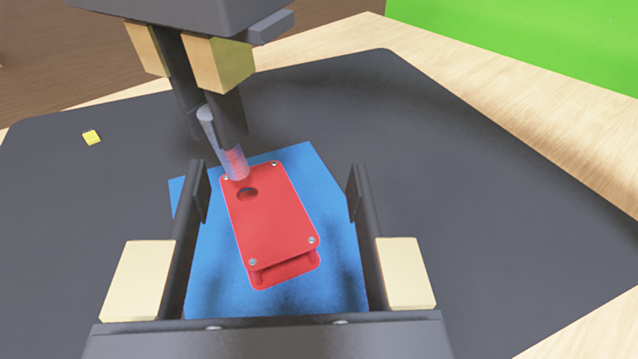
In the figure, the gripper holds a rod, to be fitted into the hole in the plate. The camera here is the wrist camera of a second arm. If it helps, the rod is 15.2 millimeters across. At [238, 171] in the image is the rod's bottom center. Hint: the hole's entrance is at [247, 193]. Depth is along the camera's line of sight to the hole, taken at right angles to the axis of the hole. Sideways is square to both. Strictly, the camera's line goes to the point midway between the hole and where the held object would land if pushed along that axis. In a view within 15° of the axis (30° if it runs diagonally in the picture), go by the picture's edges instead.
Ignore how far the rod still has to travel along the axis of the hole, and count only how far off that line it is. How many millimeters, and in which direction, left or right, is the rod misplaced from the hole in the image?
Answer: 1.8 mm, left
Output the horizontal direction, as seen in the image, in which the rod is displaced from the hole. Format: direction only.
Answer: left
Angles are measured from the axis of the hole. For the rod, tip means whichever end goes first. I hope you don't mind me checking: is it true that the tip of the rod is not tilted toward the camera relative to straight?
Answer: Yes
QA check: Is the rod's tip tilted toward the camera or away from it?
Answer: The tip is tilted 7° away from the camera.
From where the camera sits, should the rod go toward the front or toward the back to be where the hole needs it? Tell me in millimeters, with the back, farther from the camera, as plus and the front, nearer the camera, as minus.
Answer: -1.8 mm
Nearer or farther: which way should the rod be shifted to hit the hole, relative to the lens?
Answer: Nearer
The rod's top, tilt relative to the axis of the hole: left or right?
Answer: left
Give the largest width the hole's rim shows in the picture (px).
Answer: 23
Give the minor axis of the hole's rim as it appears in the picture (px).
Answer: 16
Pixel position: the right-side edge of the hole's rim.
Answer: [258, 190]
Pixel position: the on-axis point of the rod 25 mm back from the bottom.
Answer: [227, 147]
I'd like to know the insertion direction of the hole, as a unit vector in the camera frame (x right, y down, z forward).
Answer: [0.01, 0.70, 0.71]
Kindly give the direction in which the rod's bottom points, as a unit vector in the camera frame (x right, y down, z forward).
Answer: [0.08, 0.59, 0.80]
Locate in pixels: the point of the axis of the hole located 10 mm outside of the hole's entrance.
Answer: [244, 184]
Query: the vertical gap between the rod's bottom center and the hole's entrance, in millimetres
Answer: 21.1
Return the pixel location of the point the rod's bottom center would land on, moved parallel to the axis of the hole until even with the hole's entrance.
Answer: [244, 192]
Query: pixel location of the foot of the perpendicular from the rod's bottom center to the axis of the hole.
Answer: [241, 172]
